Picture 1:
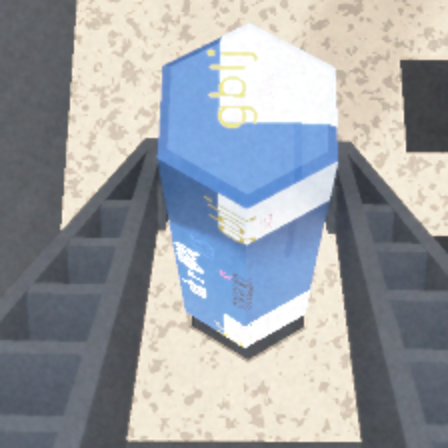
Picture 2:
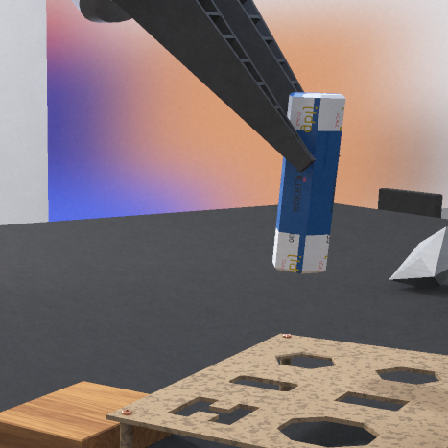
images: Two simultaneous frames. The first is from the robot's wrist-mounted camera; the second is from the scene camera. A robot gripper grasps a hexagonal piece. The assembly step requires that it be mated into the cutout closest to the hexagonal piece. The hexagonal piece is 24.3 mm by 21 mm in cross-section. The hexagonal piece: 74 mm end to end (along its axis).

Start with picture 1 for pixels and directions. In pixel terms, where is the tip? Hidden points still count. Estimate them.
[245, 280]
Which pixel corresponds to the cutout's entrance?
[248, 293]
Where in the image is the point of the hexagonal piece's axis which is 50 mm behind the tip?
[247, 179]
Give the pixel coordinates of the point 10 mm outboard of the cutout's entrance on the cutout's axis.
[248, 283]
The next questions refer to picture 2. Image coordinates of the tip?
[298, 268]
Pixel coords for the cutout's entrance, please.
[306, 360]
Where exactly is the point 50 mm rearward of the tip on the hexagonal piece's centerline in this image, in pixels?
[311, 151]
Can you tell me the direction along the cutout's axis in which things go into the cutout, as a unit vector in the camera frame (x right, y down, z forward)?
[0.02, 0.97, 0.24]
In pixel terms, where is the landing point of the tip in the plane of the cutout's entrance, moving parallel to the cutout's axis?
[294, 358]
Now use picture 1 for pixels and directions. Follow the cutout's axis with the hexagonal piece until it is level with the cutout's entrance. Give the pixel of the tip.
[244, 320]
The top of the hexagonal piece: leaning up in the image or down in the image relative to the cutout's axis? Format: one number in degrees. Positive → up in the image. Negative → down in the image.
4
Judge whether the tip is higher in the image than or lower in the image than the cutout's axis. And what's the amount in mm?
lower, 5.8 mm
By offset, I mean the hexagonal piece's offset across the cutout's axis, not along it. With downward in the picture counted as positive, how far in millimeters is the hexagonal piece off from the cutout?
+5.8 mm
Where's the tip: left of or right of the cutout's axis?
left
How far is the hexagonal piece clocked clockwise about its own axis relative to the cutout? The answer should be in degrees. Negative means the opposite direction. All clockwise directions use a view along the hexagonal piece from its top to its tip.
1
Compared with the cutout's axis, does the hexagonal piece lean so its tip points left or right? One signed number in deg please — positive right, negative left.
0
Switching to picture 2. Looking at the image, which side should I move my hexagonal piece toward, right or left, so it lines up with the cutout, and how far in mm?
Right, 5.1 mm
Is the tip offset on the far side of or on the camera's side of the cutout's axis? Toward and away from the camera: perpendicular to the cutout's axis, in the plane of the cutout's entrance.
far side
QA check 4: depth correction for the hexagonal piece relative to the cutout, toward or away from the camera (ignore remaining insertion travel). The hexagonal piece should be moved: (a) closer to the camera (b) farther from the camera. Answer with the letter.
a
